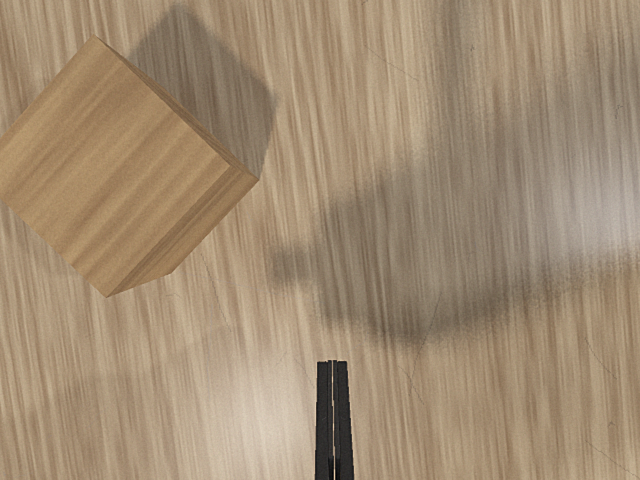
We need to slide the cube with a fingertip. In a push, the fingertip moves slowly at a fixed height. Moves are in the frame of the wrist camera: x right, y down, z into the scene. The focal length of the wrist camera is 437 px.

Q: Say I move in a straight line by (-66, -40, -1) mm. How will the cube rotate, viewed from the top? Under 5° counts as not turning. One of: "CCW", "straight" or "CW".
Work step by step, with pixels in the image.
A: The push goes from (332, 379) to (124, 255).
In the image, it goes mostly left.
The center of mass is at (139, 176). Projected to the push's height, it's at (114, 171).
The push's line passes below the center of mass.
Pushing left, below the center of mass, turns it clockwise.
Answer: CW

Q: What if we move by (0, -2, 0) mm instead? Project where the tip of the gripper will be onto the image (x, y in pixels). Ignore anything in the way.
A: (332, 374)

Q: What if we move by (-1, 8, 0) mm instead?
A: (328, 404)
